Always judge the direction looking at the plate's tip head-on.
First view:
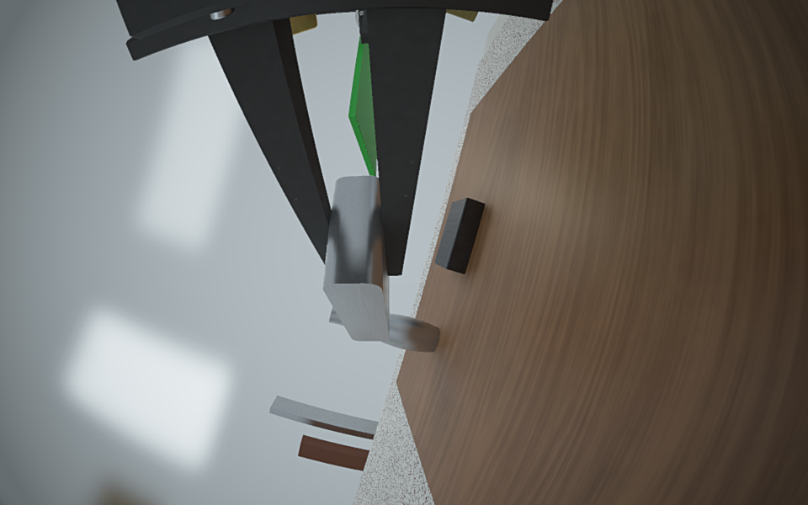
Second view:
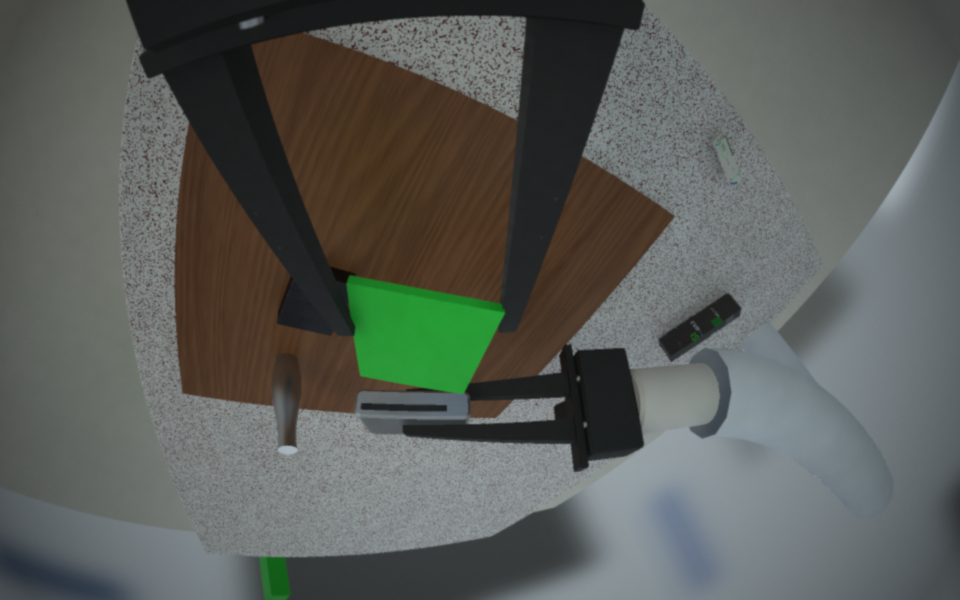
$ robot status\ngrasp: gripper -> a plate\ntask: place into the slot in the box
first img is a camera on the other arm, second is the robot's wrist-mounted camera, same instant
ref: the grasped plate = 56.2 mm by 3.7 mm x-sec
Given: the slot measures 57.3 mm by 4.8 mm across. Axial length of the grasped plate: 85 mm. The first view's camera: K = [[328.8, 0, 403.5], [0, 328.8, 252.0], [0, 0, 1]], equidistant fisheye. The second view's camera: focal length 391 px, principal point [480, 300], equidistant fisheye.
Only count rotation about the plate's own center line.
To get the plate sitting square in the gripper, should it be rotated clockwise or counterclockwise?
Clockwise
